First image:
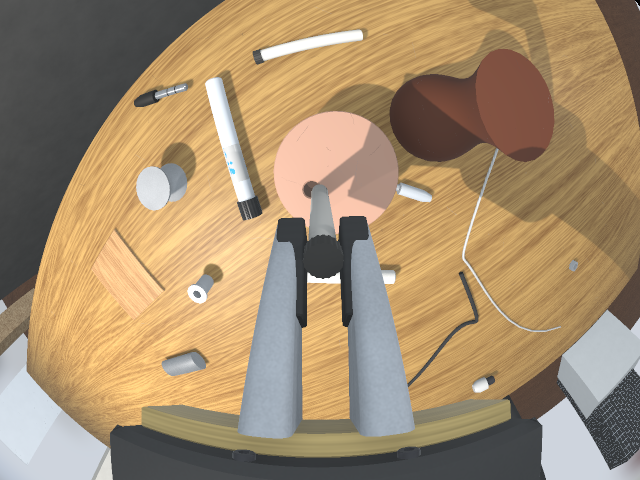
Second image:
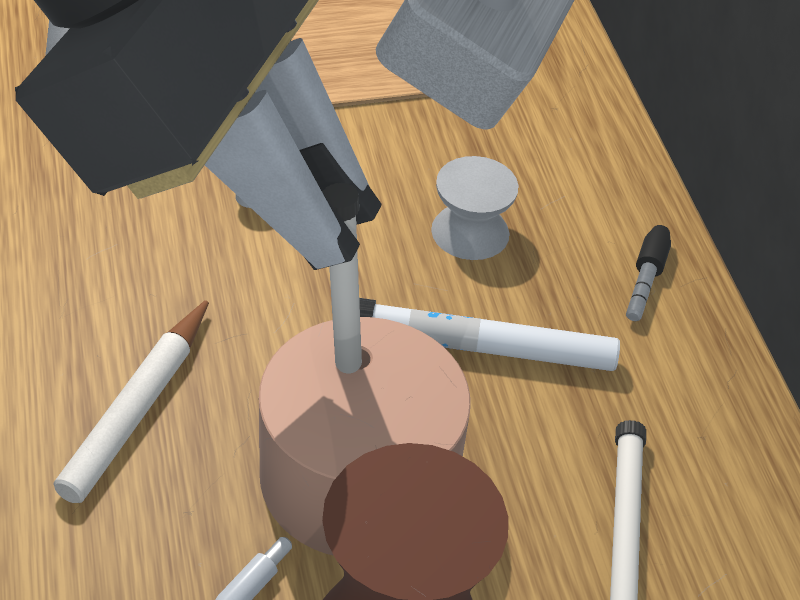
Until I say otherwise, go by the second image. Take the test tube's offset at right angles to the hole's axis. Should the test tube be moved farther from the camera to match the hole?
Yes

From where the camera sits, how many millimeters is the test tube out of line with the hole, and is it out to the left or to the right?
2.6 mm, to the left

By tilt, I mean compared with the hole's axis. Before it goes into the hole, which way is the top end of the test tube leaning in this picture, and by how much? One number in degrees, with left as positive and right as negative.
4°

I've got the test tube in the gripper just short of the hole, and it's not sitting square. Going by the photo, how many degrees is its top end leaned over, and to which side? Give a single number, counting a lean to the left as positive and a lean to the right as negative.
4°
